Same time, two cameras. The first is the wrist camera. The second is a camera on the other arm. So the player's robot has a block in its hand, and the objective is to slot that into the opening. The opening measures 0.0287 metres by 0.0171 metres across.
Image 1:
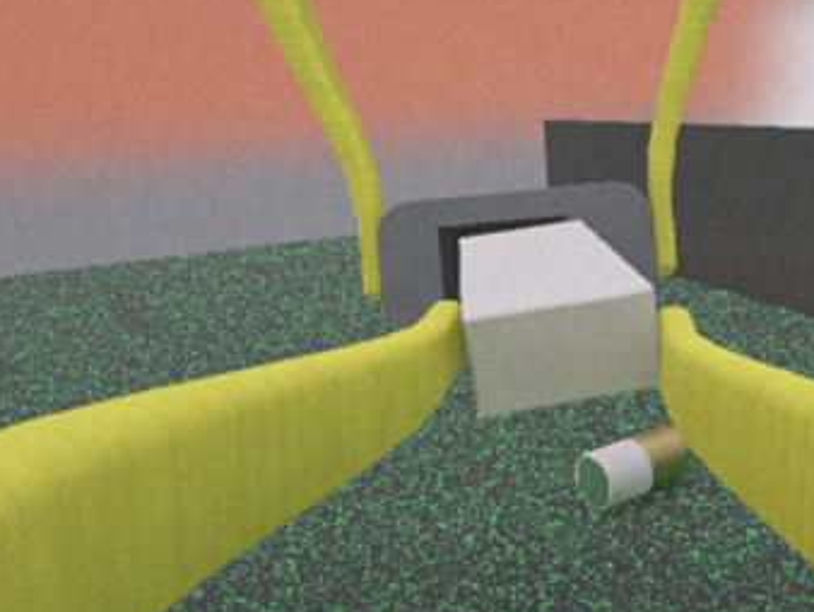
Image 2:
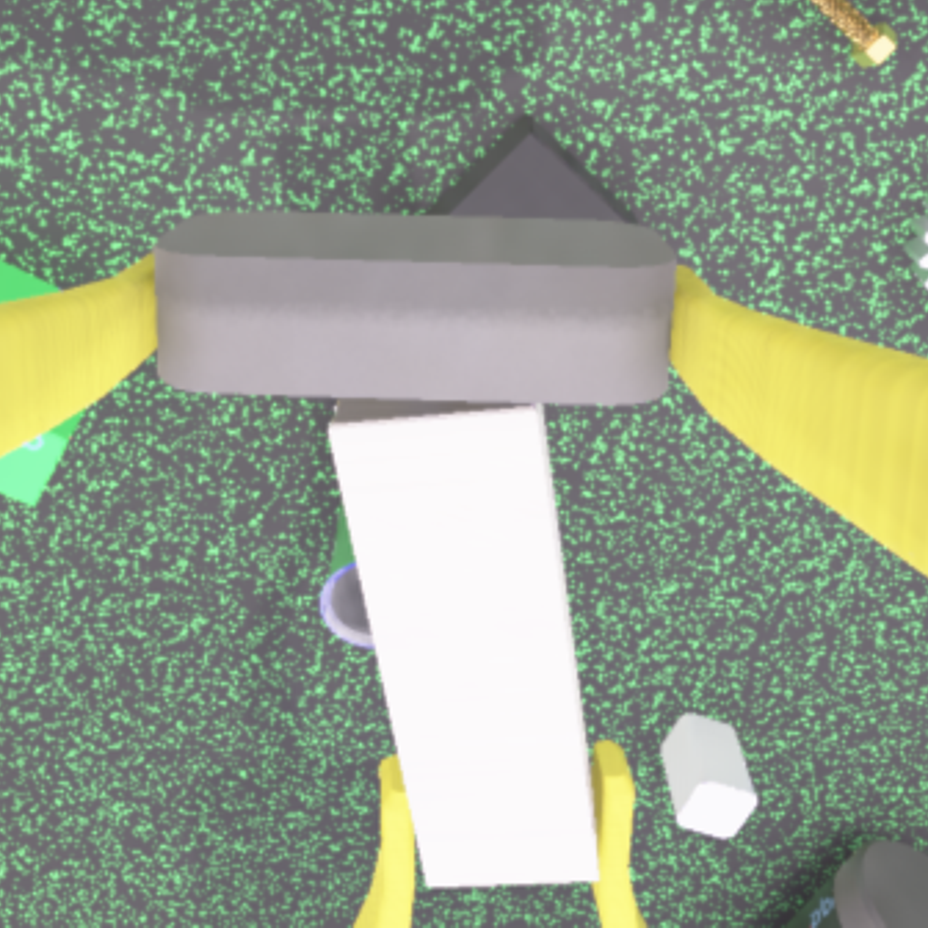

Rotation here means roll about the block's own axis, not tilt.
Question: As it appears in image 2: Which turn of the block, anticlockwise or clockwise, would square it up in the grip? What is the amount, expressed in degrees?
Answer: Anticlockwise, 9°
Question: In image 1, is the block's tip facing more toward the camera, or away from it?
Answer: Away
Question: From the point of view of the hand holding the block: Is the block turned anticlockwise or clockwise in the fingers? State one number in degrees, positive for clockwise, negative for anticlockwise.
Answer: -9
